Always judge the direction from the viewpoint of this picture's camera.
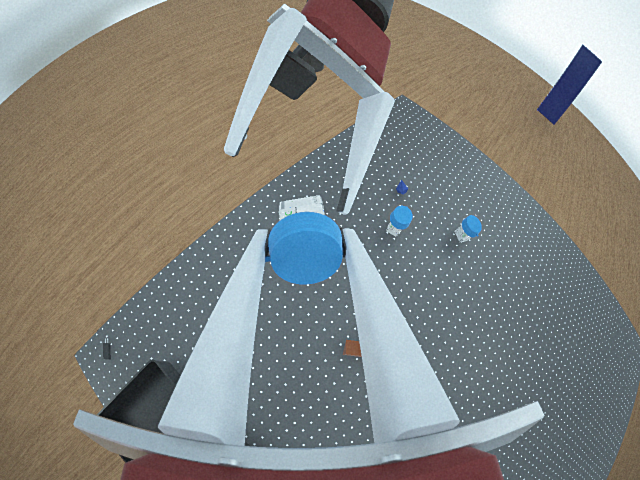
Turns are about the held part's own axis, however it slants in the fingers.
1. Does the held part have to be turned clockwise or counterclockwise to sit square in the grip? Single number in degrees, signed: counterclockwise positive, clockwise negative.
-9
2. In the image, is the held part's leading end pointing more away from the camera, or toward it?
away
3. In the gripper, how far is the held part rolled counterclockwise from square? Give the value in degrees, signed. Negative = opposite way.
9
